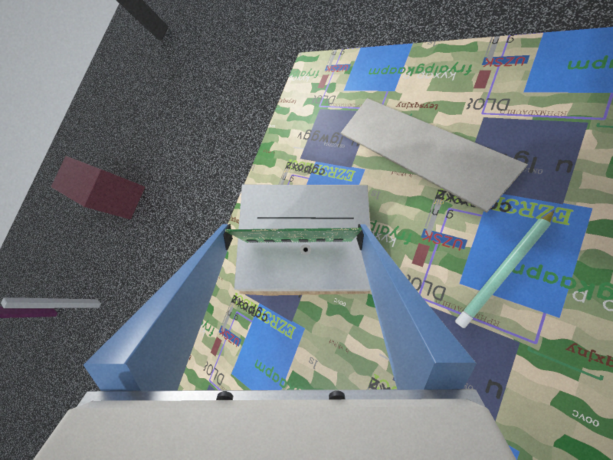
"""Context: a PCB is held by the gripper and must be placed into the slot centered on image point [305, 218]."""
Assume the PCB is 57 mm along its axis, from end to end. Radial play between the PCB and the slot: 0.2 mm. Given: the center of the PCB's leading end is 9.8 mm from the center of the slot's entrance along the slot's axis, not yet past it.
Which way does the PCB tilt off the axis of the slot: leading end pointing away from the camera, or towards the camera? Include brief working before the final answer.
Leading end at (298, 241)
50 mm back along its center line: (293, 231)
If it were straight, that would be at (297, 224)
The difference has a component of 6.6 px towards the camera
At about 1.39 px/mm, that's 6.6 / 1.39 = 4.7 mm
Its tail end leans asin(4.7 / 50) = 5° that way, so its leading end points away from the camera
=> away
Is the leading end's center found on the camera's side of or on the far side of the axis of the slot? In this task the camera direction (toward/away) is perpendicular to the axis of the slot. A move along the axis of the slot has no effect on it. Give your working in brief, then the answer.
Leading end at (298, 241), slot at (305, 218)
Gap along the axis ≈ 9.8 mm
Pushed straight in, it lands at (299, 244)
Its miss has a component of 26.0 px towards the camera
Scale that way ≈ 1.04 px/mm
Offset = 26.0 / 1.04 = 25.0 mm
=> camera's side
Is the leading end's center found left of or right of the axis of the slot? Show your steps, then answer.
Leading end at (298, 241), slot at (305, 218)
Gap along the axis ≈ 9.8 mm
Pushed straight in, it lands at (299, 244)
Its miss has a component of 7.2 px left
Scale that way ≈ 1.08 px/mm
Offset = 7.2 / 1.08 = 6.7 mm
=> left
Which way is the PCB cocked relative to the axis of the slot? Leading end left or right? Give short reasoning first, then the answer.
Leading end at (298, 241)
50 mm back along its center line: (293, 231)
If it were straight, that would be at (297, 224)
The difference has a component of 3.9 px left
At about 1.45 px/mm, that's 3.9 / 1.45 = 2.7 mm
Its tail end leans asin(2.7 / 50) = 3° that way, so its leading end points right
=> right
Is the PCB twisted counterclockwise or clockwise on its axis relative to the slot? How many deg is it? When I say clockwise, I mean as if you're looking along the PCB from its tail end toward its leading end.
0 deg
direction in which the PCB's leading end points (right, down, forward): [0.04, 0.18, 0.98]
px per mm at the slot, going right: 1.1
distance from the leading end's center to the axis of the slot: 25.8 mm
